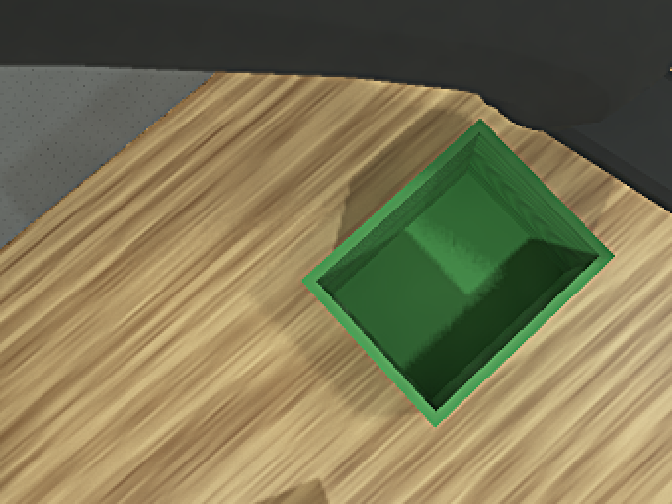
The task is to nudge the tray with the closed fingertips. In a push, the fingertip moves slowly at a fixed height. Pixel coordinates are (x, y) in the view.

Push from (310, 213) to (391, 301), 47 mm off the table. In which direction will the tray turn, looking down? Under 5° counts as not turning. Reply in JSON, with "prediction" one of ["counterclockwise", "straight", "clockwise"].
{"prediction": "counterclockwise"}
